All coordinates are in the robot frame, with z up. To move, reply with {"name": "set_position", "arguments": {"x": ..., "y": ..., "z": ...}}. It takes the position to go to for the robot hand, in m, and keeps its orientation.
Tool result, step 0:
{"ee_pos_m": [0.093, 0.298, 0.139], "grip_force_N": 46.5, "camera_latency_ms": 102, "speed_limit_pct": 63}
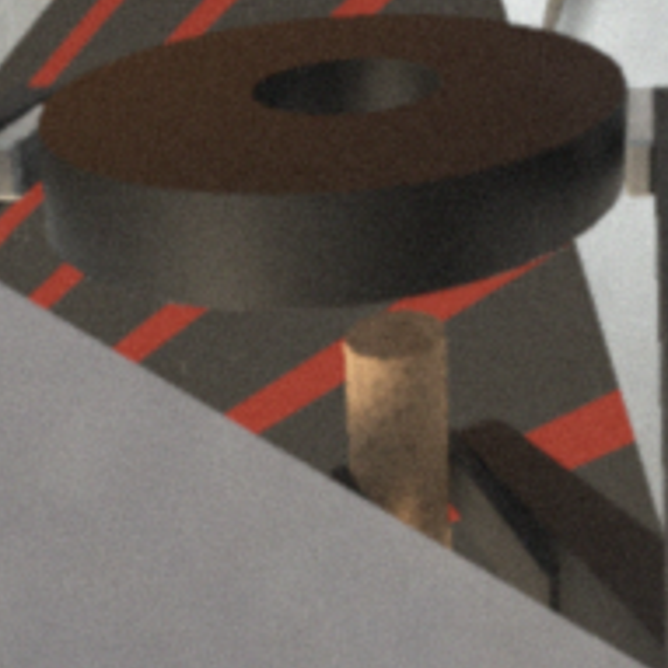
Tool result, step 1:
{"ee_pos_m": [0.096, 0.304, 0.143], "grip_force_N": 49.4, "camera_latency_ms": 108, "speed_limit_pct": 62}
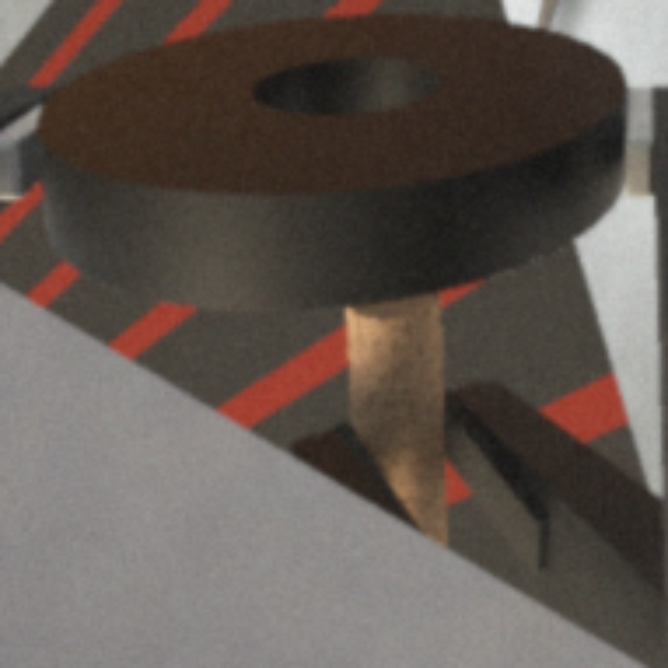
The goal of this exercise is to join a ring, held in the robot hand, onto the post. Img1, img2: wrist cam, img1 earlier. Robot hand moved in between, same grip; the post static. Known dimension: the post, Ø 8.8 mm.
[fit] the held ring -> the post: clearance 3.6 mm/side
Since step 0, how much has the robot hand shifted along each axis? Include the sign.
[0.003, 0.006, 0.004]
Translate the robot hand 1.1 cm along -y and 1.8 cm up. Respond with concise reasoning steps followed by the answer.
Now at [0.096, 0.304, 0.143]
Move by [0.000, -0.011, 0.018]
x: 0.096 + 0.000 = 0.096
y: 0.304 - 0.011 = 0.293
z: 0.143 + 0.018 = 0.161
=> {"name": "set_position", "arguments": {"x": 0.096, "y": 0.293, "z": 0.161}}
